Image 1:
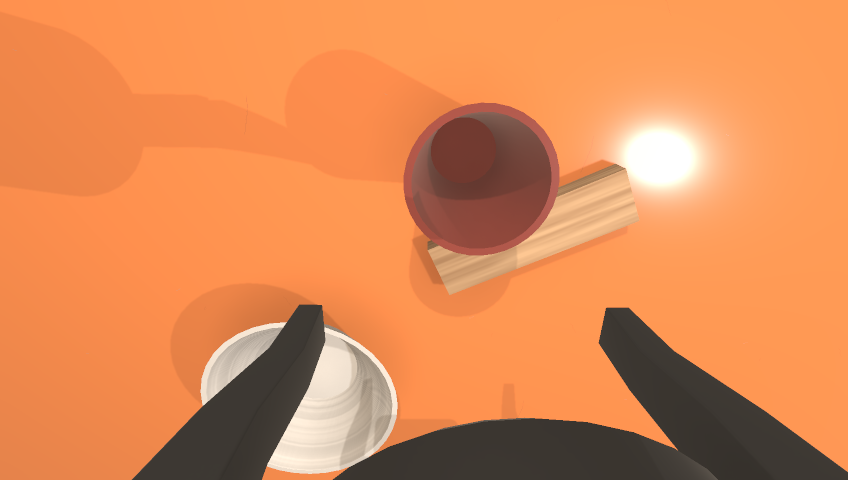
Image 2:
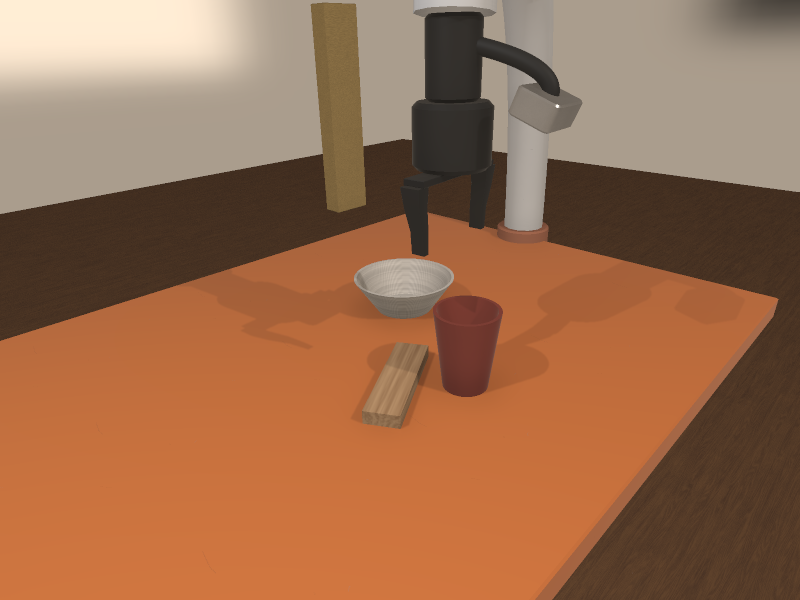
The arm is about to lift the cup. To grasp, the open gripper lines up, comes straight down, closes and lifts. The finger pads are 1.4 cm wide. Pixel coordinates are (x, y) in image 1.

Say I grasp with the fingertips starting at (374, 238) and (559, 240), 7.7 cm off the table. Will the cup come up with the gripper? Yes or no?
No
